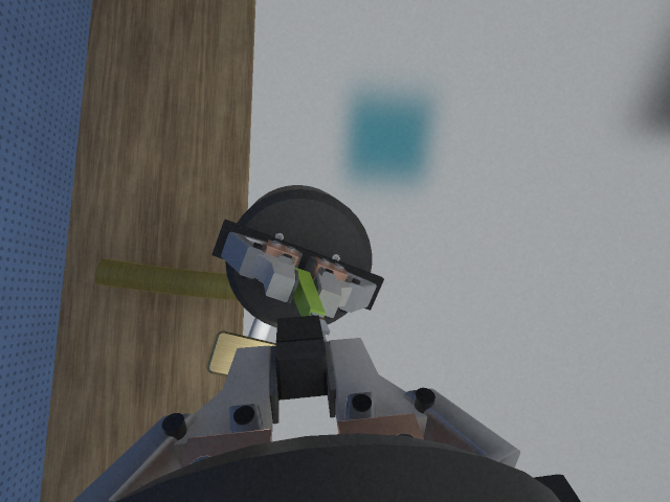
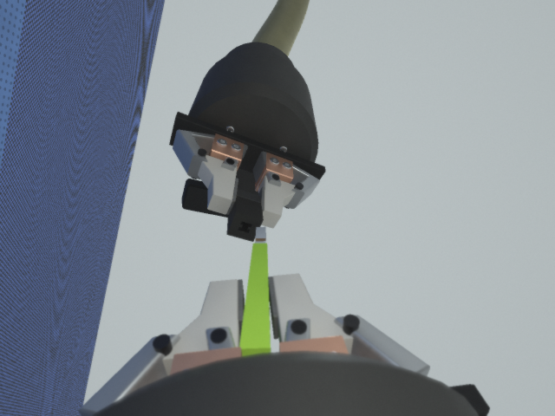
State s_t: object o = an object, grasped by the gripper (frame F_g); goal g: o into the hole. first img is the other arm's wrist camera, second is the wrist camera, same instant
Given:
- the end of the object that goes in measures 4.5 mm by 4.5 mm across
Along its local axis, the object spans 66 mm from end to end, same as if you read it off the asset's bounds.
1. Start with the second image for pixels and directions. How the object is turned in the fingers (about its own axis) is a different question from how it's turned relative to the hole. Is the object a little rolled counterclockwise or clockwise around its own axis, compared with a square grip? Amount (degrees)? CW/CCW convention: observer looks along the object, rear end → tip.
0 degrees
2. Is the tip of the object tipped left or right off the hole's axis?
right
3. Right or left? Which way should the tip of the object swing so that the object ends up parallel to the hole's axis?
left
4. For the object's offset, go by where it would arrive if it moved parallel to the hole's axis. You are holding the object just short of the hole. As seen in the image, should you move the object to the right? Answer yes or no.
No
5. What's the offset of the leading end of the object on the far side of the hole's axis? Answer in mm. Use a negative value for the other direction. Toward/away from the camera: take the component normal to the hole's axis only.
1.5
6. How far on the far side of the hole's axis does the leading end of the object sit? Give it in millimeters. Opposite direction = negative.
1.5
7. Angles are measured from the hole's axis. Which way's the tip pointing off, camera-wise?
Away from the camera.
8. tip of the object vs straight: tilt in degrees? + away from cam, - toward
+2°
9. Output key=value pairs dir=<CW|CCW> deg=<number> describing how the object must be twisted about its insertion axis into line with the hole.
dir=CW deg=24
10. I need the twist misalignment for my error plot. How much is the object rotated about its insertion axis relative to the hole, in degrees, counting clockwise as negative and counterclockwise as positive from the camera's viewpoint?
24°
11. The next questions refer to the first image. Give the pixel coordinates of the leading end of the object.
[321, 336]
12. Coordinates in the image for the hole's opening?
[299, 335]
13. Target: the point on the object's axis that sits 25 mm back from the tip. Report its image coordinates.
[310, 308]
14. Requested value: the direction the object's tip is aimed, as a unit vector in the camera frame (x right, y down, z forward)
[0.21, 0.22, -0.95]
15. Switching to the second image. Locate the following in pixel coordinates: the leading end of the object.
[261, 230]
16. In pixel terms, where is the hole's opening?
[244, 227]
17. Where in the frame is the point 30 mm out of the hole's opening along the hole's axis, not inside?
[246, 271]
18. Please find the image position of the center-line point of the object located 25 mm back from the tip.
[259, 264]
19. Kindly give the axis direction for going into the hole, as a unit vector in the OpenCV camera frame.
[-0.11, -0.51, 0.86]
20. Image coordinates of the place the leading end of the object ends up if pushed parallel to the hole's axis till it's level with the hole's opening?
[261, 228]
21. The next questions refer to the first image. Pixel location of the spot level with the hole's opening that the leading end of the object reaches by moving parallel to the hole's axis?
[322, 338]
